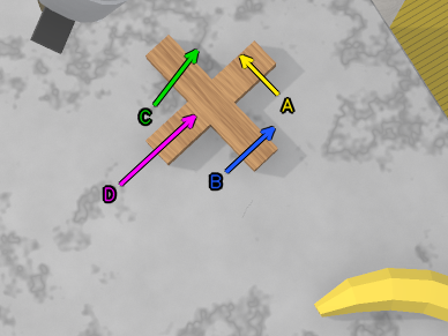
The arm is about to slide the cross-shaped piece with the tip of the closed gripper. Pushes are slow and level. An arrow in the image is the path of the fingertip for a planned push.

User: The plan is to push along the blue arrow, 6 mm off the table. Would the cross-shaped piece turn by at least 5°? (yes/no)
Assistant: yes
